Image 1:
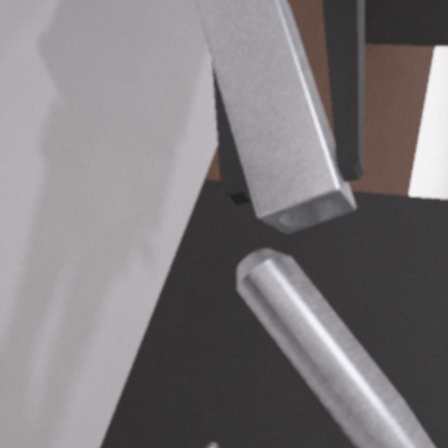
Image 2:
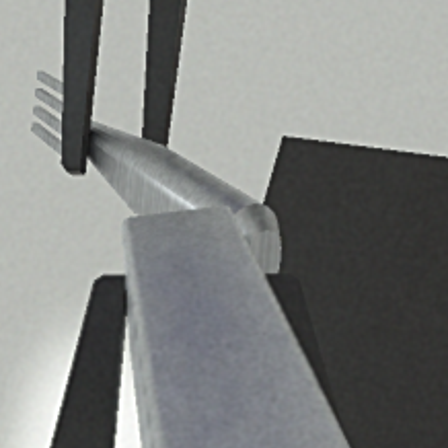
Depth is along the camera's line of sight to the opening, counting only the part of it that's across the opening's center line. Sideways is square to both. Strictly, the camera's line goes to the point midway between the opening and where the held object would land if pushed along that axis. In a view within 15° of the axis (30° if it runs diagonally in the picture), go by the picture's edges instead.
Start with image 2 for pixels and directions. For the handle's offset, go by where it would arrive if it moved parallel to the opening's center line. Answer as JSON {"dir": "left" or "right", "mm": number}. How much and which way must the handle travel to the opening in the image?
{"dir": "left", "mm": 14}
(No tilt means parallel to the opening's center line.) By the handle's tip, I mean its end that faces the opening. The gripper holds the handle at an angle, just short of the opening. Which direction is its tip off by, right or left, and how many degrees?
Right, 20 degrees
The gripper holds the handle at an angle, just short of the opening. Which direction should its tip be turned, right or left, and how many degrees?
Left, 20 degrees
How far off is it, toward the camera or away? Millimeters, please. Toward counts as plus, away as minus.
-6 mm
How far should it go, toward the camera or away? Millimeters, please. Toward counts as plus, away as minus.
+6 mm
